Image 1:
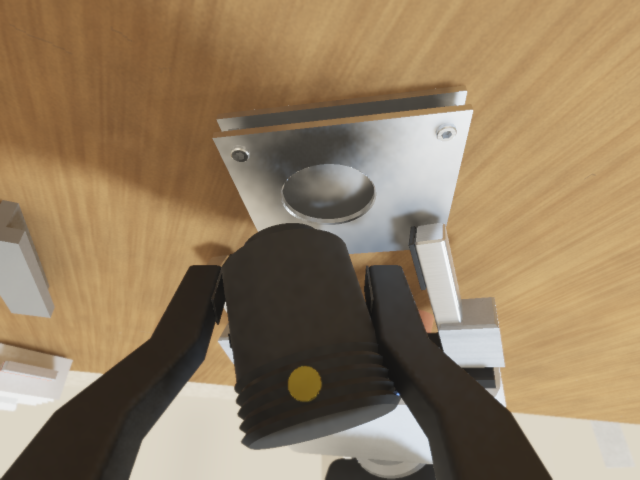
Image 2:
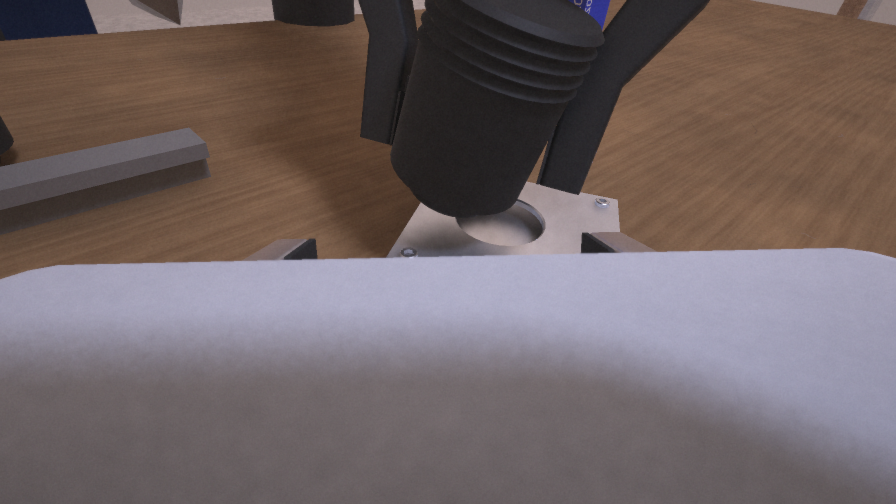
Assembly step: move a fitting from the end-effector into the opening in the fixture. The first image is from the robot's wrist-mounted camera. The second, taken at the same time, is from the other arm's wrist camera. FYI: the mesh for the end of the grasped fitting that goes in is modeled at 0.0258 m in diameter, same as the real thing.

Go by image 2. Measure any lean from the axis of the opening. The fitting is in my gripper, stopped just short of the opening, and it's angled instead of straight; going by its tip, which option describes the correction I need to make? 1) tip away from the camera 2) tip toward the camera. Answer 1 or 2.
2
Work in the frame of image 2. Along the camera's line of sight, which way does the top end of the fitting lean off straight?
Toward the camera
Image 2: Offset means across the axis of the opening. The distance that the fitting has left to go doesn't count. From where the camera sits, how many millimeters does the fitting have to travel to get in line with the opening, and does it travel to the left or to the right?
16.4 mm, to the right
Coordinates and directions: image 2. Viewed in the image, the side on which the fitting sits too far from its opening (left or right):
Left
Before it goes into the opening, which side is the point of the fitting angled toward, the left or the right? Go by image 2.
It's angled toward the left.
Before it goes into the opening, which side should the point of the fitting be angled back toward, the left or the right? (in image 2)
It should be angled back toward the right.
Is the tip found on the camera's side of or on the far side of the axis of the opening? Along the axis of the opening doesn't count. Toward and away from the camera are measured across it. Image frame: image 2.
Camera's side
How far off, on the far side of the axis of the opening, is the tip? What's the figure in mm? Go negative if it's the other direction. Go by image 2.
-5.8
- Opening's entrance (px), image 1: (328, 197)
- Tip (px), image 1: (282, 247)
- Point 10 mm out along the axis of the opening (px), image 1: (328, 224)
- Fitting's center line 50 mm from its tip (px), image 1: (322, 418)
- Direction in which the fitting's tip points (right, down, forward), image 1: [-0.24, -0.82, 0.52]
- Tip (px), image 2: (449, 189)
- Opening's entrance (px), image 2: (500, 218)
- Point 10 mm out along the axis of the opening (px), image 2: (505, 190)
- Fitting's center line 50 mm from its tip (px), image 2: (519, 6)
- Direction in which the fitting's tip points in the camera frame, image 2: [-0.30, 0.68, 0.67]
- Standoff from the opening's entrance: 11.2 mm
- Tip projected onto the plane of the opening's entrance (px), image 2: (446, 221)
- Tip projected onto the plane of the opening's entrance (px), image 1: (284, 217)
